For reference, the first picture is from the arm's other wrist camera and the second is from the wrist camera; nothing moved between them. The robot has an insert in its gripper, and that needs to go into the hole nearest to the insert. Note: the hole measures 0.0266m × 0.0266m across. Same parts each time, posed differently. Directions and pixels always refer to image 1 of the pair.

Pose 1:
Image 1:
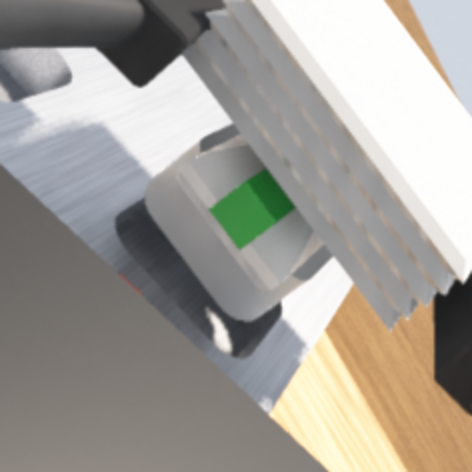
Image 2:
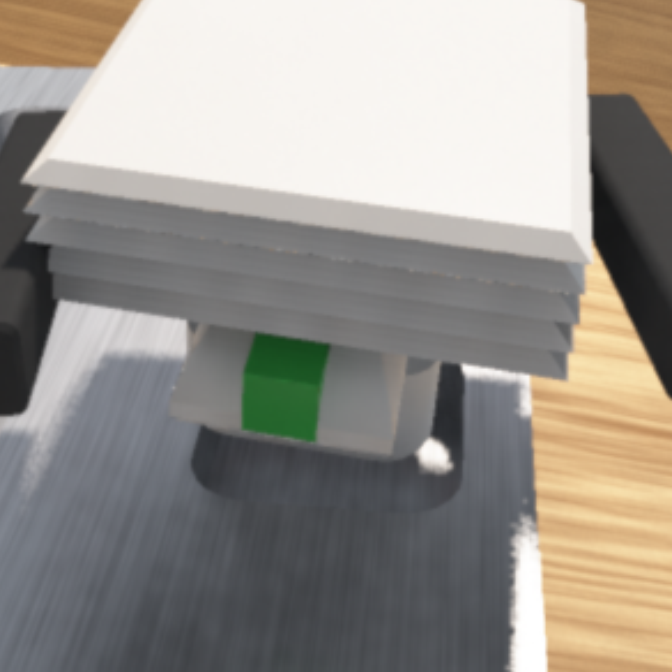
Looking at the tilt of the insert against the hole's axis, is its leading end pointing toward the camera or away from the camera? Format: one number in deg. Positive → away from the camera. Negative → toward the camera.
+4
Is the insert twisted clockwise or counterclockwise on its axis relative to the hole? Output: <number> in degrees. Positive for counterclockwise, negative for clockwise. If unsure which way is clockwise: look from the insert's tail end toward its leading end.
-3
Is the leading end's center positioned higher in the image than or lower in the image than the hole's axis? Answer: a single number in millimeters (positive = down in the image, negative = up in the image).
-2
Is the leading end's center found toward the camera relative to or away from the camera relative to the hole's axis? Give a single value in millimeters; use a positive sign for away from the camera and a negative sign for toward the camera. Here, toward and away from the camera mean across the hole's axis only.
+3
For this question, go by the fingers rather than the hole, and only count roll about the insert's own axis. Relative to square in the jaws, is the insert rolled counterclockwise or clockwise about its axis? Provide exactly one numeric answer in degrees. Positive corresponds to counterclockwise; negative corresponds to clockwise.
-12
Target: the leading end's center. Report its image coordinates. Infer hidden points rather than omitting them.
(220, 237)
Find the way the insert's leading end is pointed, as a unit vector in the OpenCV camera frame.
[-0.77, 0.57, 0.29]
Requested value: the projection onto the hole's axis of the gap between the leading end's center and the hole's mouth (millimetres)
3

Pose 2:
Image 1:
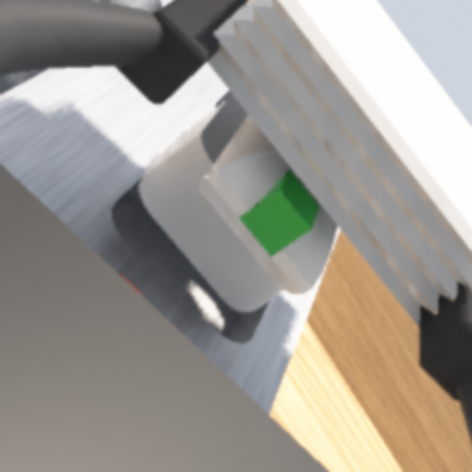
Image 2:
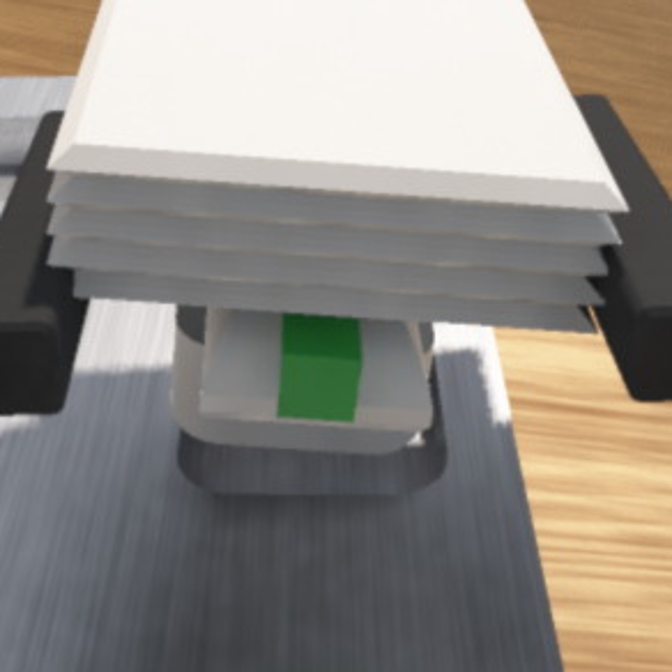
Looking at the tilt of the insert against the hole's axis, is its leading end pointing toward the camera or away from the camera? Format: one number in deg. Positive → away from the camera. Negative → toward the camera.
-1
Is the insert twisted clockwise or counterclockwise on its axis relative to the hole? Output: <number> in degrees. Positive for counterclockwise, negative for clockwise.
+2
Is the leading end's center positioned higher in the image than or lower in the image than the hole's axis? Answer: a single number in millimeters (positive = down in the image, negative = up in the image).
-2
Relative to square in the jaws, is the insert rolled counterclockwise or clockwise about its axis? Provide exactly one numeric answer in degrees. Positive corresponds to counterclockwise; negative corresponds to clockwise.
0
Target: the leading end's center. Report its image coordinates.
(207, 225)
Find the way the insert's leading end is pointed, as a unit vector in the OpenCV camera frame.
[-0.81, 0.56, 0.20]
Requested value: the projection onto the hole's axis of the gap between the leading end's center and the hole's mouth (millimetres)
4

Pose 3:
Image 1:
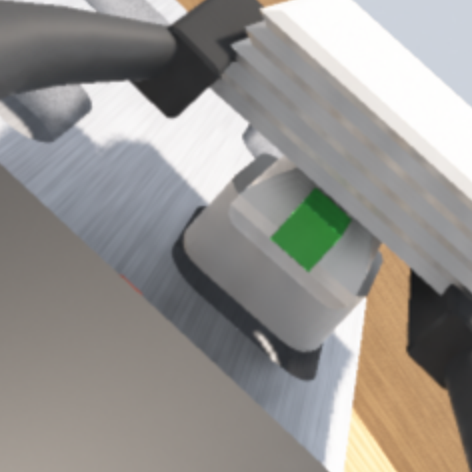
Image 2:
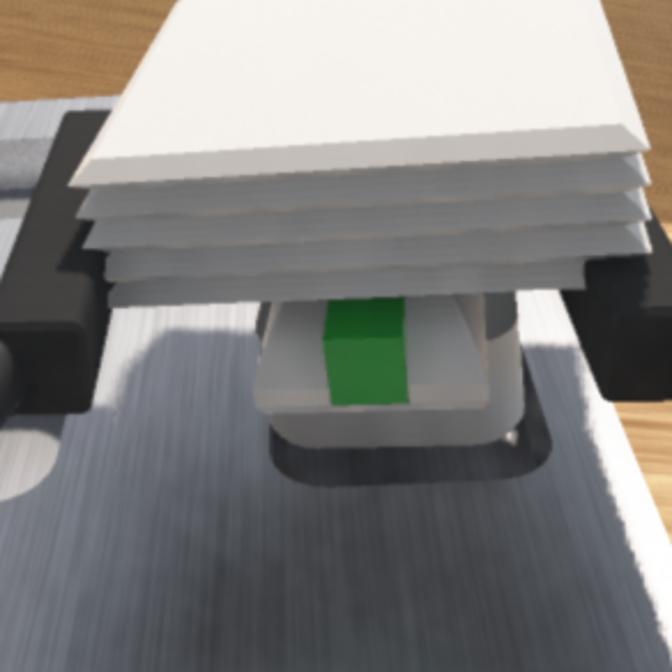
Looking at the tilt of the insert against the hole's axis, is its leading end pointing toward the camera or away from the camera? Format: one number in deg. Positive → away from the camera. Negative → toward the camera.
+1
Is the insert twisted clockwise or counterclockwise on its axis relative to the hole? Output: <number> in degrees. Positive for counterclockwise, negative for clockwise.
-7
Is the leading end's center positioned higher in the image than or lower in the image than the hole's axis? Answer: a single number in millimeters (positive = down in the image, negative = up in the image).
-1
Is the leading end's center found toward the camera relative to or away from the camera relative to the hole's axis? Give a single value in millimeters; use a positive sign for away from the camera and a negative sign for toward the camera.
+2
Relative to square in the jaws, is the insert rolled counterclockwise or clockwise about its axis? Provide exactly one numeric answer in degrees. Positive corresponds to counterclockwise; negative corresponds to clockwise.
-7
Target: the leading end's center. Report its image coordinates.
(261, 277)
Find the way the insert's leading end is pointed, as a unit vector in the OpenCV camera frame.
[-0.66, 0.72, 0.19]
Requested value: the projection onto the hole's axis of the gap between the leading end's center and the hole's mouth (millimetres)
1

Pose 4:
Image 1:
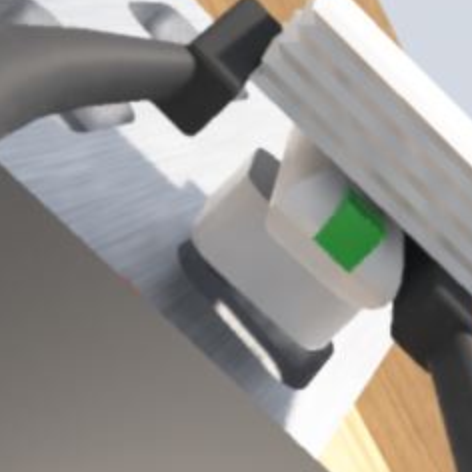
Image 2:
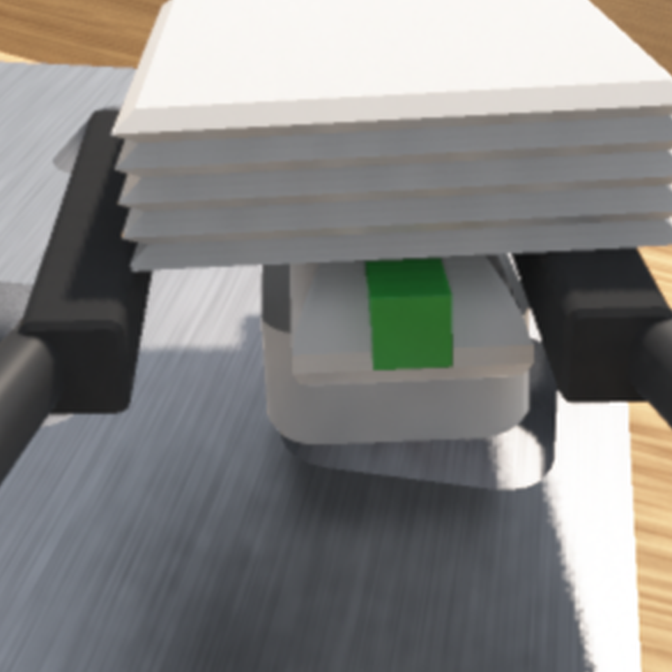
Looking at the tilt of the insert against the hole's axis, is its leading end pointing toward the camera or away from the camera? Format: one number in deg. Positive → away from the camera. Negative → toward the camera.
-5
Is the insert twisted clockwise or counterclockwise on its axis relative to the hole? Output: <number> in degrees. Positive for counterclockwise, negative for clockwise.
+13
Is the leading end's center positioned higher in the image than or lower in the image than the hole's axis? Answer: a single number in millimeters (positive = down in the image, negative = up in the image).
-3
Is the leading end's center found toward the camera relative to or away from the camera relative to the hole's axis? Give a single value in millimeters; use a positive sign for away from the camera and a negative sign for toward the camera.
-3
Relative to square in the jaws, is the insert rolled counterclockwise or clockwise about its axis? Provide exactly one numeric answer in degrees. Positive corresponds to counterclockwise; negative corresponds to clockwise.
0
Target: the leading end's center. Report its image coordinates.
(258, 274)
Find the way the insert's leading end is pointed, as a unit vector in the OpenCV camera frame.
[-0.71, 0.70, 0.08]
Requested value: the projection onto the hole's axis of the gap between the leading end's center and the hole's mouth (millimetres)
4

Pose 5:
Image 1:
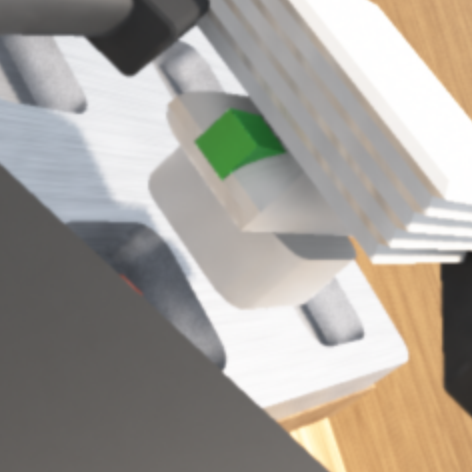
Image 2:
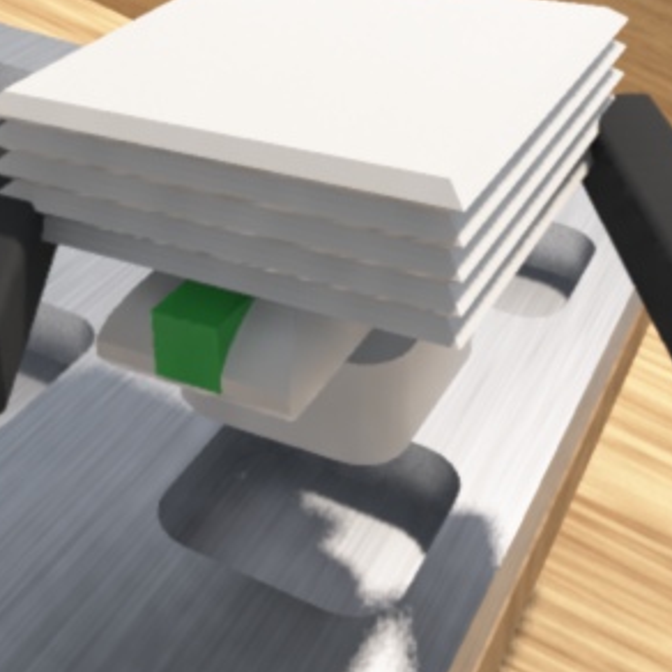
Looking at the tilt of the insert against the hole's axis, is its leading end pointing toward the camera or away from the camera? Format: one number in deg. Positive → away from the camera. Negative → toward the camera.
-2
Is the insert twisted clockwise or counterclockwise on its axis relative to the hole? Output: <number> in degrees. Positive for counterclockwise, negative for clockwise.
-1
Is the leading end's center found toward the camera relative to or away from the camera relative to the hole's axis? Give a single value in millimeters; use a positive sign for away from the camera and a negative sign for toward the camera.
+3
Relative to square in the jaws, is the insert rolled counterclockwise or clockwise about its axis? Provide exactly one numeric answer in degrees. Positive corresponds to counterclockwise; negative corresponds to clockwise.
-29
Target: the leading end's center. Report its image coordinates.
(225, 244)
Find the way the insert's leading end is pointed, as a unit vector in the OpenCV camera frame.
[-0.73, 0.66, 0.18]
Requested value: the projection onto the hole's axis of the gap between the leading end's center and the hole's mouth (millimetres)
13

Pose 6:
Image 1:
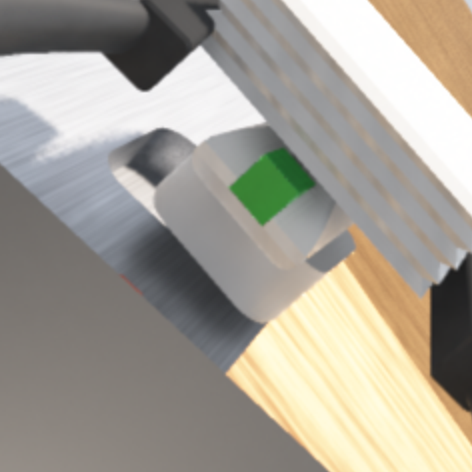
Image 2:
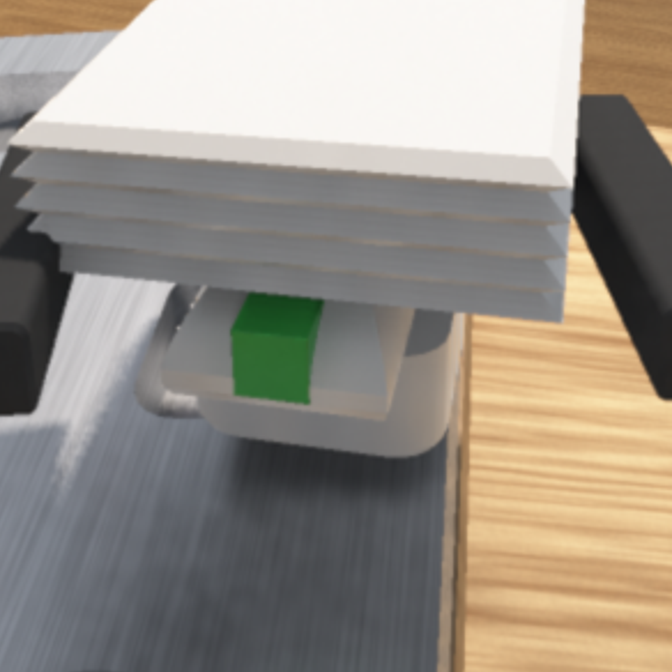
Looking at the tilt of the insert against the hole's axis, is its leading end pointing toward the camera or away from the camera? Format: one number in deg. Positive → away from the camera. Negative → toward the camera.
-5
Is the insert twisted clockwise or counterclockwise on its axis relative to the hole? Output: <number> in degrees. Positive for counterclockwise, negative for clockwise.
-5
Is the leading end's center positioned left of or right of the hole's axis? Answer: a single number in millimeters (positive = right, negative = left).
+8
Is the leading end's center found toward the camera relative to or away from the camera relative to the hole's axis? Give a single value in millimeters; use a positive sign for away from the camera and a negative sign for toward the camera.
-10
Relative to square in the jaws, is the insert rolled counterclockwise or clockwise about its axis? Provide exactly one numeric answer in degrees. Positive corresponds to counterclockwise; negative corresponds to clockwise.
-14
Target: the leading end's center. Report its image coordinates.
(229, 247)
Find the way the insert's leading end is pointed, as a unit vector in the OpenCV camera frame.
[-0.73, 0.66, 0.18]
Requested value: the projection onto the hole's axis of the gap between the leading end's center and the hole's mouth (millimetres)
2
